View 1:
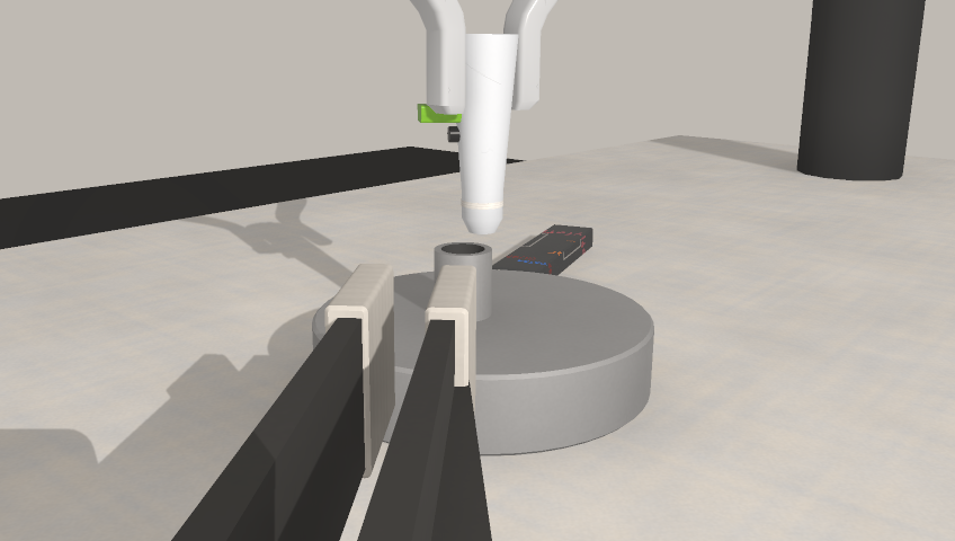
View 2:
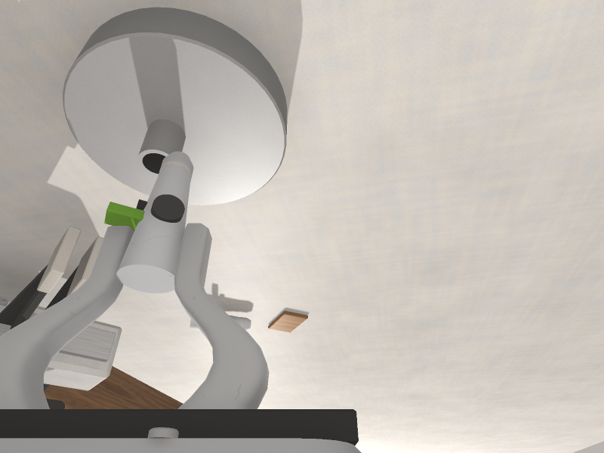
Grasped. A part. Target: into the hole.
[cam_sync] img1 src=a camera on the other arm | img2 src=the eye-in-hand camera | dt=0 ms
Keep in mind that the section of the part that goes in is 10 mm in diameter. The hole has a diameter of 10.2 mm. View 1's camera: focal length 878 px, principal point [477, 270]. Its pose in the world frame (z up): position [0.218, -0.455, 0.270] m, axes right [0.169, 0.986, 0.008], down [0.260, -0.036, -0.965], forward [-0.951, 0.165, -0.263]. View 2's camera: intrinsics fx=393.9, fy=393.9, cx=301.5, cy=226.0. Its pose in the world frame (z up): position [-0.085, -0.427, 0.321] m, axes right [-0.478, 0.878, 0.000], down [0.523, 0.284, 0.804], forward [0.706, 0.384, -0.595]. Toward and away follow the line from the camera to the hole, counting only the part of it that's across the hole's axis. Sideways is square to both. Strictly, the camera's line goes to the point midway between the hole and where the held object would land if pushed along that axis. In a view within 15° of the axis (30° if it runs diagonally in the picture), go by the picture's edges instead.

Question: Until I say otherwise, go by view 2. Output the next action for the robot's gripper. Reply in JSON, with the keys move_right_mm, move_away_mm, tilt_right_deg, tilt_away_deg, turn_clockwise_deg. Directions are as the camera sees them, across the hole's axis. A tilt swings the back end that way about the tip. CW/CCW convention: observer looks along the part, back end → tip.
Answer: {"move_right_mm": -6.3, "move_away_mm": 8.1, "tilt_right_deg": 0, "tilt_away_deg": 0, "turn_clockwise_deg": 0}
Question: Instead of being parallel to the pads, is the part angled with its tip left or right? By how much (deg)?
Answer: 0.0 degrees
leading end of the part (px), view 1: [482, 231]
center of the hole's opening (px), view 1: [463, 248]
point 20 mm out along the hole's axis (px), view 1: [463, 162]
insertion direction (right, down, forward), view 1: [-0.01, 0.96, 0.26]
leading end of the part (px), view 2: [180, 158]
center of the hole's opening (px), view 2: [157, 164]
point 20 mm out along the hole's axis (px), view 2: [144, 208]
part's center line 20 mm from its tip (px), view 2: [167, 204]
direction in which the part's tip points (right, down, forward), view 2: [0.00, -0.80, 0.59]
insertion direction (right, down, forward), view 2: [0.00, -0.80, 0.59]
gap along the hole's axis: 2.1 mm
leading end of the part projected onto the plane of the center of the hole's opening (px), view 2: [181, 154]
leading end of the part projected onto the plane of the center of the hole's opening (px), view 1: [482, 239]
